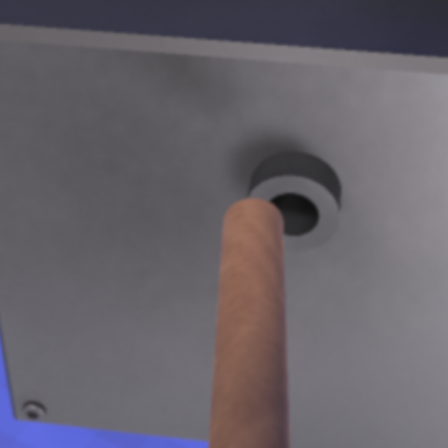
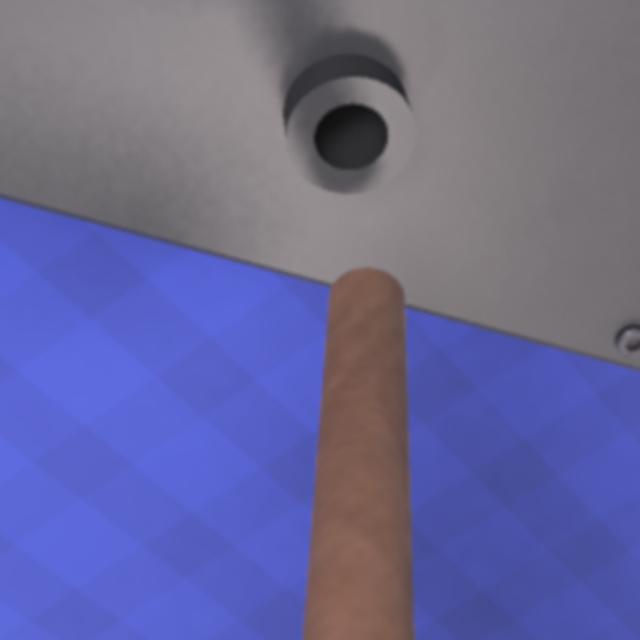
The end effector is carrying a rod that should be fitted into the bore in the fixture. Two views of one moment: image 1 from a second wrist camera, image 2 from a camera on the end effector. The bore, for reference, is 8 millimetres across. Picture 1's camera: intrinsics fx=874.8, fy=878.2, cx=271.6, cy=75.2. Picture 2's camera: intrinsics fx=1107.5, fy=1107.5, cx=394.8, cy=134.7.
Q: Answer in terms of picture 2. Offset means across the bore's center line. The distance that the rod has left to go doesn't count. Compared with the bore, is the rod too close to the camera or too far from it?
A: Too far
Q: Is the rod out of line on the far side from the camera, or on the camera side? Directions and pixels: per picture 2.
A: On the far side from the camera, 10.4 mm.
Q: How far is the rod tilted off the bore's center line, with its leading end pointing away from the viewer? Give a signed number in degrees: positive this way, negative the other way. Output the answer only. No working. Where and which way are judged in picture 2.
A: 1
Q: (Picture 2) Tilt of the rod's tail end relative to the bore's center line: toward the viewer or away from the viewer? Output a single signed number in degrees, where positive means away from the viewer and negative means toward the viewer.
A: -1
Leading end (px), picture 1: x=253, y=223
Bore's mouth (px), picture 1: x=292, y=214
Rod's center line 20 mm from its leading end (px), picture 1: x=251, y=339
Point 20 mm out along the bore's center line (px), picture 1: x=277, y=315
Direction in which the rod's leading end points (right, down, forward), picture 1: [-0.01, -0.46, 0.89]
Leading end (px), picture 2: x=366, y=299
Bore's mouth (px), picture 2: x=351, y=137
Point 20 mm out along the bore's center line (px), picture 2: x=373, y=239
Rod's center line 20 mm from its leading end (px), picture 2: x=363, y=443
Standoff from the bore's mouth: 14.5 mm
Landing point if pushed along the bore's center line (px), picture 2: x=352, y=222
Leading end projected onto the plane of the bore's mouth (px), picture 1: x=266, y=157
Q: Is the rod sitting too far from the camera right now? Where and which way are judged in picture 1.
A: No
